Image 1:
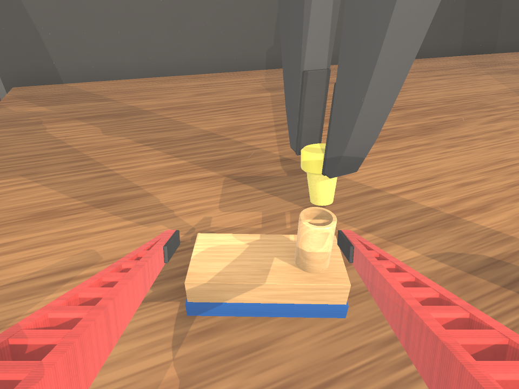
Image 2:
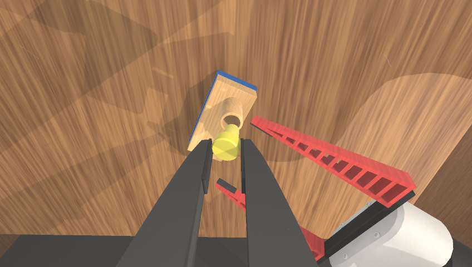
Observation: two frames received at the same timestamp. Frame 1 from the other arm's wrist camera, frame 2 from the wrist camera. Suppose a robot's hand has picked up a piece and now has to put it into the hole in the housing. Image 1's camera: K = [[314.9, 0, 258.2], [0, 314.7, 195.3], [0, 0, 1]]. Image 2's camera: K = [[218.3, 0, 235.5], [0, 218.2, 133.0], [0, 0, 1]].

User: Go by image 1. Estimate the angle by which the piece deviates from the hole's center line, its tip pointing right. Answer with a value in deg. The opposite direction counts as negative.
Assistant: 7
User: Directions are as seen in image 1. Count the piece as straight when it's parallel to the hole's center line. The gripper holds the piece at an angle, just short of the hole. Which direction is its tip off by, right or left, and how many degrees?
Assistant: Right, 7 degrees
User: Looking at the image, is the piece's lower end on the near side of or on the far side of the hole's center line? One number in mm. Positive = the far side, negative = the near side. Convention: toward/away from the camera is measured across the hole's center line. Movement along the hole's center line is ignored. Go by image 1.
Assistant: -1
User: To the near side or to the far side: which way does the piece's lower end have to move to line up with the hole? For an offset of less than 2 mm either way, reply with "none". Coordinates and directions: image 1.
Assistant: none
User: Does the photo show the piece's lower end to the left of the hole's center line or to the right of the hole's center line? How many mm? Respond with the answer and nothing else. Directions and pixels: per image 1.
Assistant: Right, 1 mm
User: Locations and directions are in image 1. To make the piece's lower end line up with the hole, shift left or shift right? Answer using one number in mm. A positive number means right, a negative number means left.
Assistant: -1
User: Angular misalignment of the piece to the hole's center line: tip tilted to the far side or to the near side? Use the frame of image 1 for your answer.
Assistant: Near side
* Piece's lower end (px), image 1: (321, 200)
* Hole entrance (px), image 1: (318, 217)
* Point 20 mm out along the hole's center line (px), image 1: (323, 181)
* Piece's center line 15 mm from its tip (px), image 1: (322, 170)
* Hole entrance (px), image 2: (231, 123)
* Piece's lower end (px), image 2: (232, 130)
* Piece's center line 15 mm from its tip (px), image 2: (228, 141)
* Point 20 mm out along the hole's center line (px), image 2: (230, 137)
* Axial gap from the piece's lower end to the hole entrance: 10 mm
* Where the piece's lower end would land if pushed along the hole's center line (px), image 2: (232, 123)
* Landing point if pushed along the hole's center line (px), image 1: (319, 218)
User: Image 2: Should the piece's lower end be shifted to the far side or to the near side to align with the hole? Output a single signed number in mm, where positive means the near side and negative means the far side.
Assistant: 0
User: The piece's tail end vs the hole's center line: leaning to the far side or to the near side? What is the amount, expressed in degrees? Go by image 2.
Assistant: Far side, 1 deg
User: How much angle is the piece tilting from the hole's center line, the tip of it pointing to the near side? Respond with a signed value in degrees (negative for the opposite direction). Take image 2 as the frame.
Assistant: 1
